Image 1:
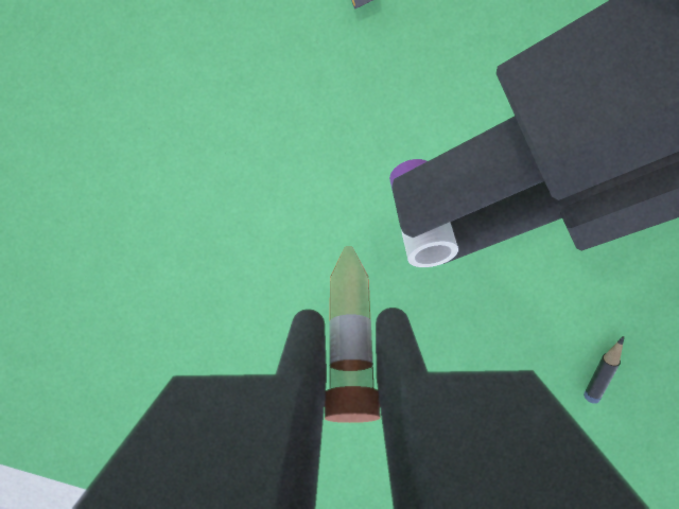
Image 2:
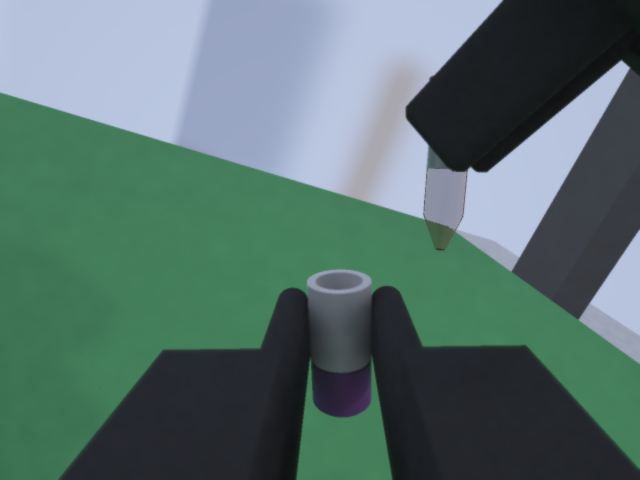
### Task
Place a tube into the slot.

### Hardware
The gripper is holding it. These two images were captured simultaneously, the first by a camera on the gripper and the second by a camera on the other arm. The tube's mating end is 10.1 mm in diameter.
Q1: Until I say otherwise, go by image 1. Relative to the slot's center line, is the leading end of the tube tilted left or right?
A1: right

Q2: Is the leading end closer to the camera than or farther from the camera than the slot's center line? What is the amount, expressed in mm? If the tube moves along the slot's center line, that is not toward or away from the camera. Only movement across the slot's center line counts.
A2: closer, 19 mm
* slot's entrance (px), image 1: [433, 255]
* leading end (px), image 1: [348, 248]
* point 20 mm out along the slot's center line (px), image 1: [449, 316]
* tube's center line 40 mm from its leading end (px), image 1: [352, 403]
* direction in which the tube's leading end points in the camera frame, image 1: [-0.01, -0.86, 0.50]
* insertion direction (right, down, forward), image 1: [-0.12, -0.86, 0.50]
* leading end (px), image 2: [440, 249]
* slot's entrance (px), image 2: [339, 280]
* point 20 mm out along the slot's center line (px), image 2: [336, 197]
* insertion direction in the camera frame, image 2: [0.04, 0.96, 0.27]
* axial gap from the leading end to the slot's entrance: 3 mm
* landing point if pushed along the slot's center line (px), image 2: [439, 260]
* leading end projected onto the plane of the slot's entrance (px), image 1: [347, 238]
